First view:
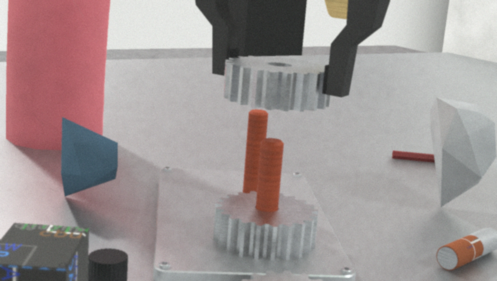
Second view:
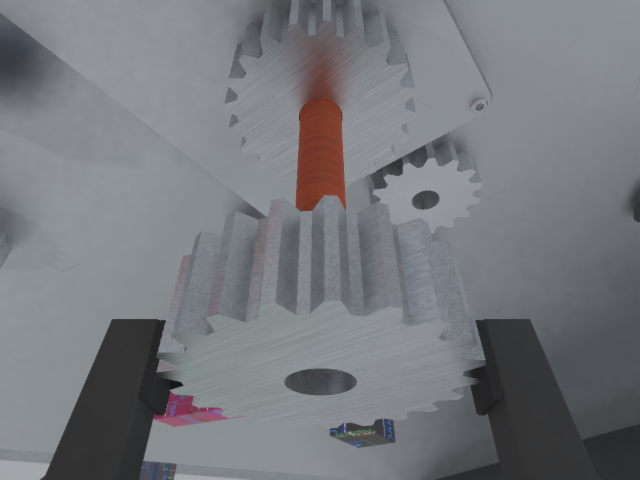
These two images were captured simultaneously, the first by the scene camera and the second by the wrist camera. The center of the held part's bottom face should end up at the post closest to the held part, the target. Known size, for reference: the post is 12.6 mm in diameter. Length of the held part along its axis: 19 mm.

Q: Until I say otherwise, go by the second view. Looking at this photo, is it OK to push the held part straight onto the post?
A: Yes. It's lined up and straight, so push it straight on.
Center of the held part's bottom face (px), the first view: (276, 99)
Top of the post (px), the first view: (272, 140)
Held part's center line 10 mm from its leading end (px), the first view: (277, 81)
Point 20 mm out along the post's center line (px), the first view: (275, 104)
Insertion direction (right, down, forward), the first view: [-0.07, 0.96, 0.25]
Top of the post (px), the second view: (320, 213)
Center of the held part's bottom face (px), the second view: (320, 292)
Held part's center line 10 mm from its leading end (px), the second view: (320, 335)
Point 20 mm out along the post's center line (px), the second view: (320, 282)
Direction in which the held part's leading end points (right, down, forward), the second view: [0.00, -0.77, 0.64]
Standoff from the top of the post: 22.6 mm
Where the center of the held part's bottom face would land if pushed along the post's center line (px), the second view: (320, 213)
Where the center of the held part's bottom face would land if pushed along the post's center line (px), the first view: (272, 140)

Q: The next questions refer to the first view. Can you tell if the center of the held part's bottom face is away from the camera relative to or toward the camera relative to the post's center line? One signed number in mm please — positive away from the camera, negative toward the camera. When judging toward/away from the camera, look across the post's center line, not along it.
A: 0.2
